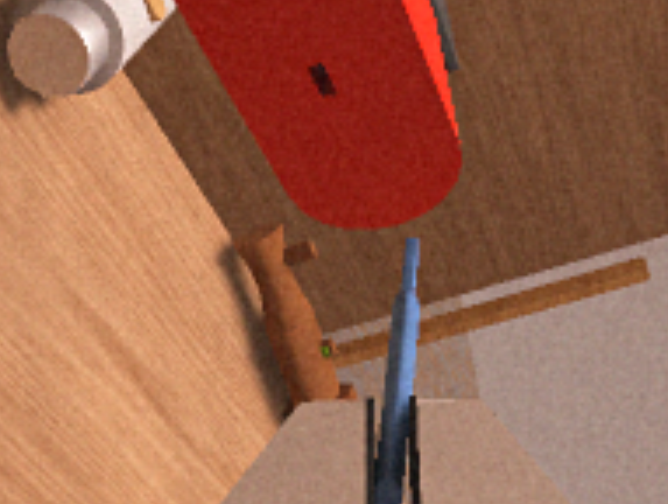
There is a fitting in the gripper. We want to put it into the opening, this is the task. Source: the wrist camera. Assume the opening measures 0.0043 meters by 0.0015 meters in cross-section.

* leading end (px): [411, 249]
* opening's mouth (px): [322, 81]
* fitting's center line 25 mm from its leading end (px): [390, 468]
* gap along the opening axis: 11.5 mm
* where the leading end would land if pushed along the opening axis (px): [398, 168]
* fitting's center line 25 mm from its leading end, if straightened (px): [445, 459]
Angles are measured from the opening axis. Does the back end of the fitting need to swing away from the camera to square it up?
No
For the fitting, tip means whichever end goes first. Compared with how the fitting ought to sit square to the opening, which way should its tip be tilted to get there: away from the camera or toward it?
Away from the camera
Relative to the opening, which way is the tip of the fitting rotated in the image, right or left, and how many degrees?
Right, 12 degrees
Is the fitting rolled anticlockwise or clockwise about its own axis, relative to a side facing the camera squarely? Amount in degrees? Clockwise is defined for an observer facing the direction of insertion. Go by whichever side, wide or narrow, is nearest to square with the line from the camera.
anticlockwise, 2°
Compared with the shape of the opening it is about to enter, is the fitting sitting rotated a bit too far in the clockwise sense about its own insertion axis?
Yes
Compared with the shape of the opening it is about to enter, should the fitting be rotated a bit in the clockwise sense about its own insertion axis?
No
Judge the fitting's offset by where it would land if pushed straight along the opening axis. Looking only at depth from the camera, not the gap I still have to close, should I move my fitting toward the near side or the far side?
Toward the near side.
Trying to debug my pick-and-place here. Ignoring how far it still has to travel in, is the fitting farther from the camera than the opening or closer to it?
Farther
